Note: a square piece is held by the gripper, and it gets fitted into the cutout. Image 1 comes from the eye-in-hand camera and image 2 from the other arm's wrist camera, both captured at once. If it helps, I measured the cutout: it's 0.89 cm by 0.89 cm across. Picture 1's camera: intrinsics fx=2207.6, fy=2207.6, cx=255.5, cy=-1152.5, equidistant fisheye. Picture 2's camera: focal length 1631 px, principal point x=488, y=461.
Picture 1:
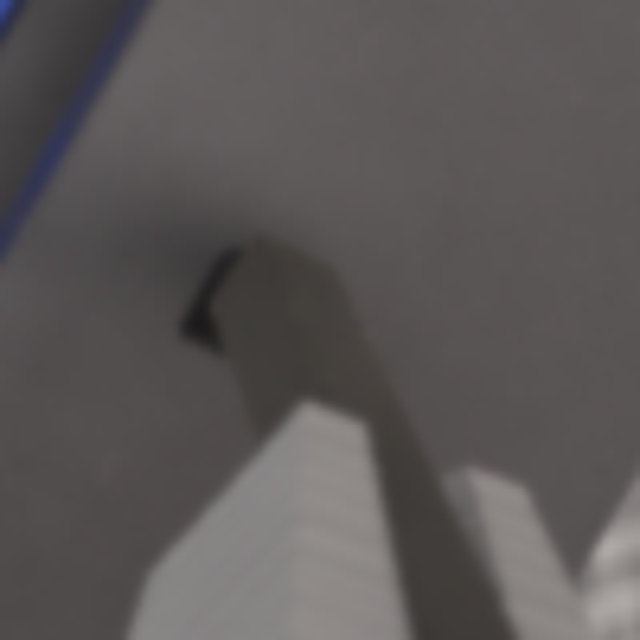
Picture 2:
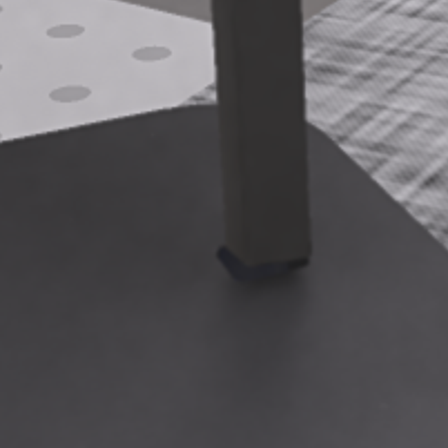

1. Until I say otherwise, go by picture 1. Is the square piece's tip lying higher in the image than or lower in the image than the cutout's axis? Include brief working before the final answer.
Tip at x=273, y=287, cutout at x=247, y=310
Gap along the axis ≈ 1.9 mm
Pushed straight in, it lands at x=266, y=280
Its miss has a component of 27.6 px toward the top of the picture
Scale that way ≈ 11.1 px/mm
Offset = 27.6 / 11.1 = 2.5 mm
Answer: Higher
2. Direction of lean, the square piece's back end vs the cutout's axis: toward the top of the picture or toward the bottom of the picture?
Down
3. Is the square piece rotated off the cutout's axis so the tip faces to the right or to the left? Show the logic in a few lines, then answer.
Tip at x=273, y=287
50 mm back along its center line: x=402, y=600
If it were straight, that would be at x=534, y=522
The difference has a component of 127.2 px to the left
At about 16.12 px/mm, that's 127.2 / 16.12 = 7.9 mm
Its back end leans asin(7.9 / 50) = 9° that way, so its tip points to the right
Answer: Right
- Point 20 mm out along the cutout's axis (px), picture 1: x=330, y=392
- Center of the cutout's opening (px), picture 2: x=261, y=256
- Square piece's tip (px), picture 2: x=268, y=252
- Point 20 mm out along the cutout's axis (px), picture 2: x=245, y=91
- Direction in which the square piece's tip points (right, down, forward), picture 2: [-0.01, 0.90, 0.43]
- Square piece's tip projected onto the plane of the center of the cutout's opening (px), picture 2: x=270, y=268
